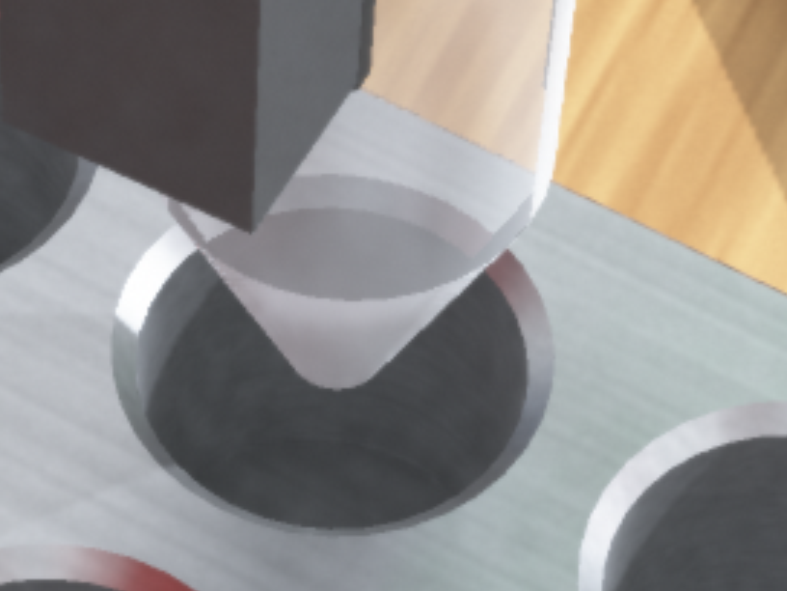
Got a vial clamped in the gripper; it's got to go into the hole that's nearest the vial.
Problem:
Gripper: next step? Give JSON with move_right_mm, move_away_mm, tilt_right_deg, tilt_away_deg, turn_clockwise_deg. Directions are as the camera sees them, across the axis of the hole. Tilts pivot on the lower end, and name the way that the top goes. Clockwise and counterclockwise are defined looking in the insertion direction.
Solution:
{"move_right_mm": -0.2, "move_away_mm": 0.0, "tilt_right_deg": 0, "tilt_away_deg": 0, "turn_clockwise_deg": 0}
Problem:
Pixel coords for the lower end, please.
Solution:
(336, 349)
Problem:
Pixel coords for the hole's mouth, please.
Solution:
(333, 350)
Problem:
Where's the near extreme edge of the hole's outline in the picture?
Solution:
(322, 514)
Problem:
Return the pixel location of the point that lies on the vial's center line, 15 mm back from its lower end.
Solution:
(343, 228)
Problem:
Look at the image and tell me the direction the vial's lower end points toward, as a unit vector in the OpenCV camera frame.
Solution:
[-0.02, 0.59, 0.81]
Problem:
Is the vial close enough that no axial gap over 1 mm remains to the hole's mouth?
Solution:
Yes
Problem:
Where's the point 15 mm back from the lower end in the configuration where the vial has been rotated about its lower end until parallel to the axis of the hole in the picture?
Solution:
(343, 228)
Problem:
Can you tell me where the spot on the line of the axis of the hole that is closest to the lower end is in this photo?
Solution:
(333, 348)
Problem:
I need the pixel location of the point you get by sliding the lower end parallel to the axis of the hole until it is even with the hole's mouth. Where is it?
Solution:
(336, 350)
